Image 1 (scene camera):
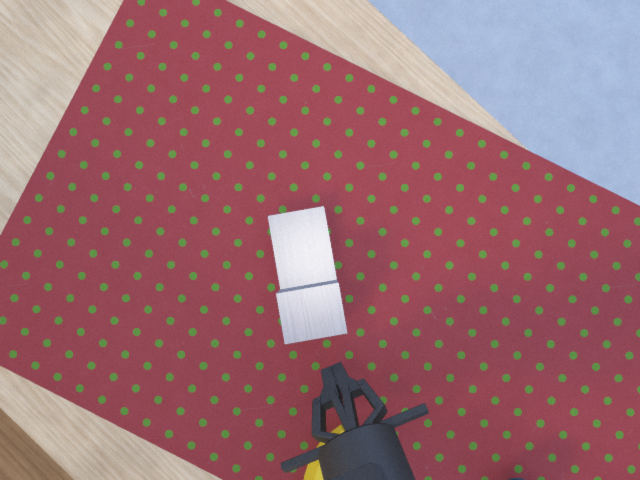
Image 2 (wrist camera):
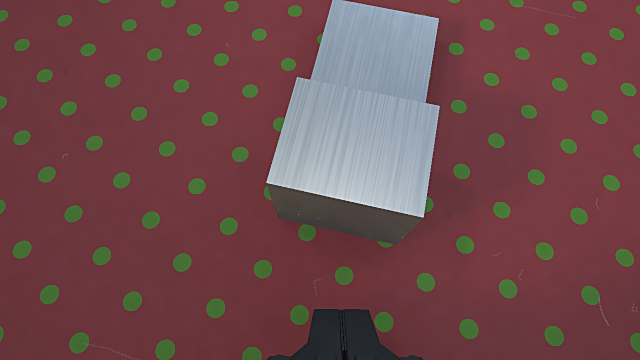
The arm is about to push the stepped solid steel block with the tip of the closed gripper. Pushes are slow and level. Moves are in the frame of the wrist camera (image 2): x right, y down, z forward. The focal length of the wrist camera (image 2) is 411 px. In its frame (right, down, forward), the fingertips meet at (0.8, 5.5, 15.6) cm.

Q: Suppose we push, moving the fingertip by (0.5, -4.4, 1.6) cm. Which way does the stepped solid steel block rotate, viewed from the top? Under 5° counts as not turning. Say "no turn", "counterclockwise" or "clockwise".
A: no turn
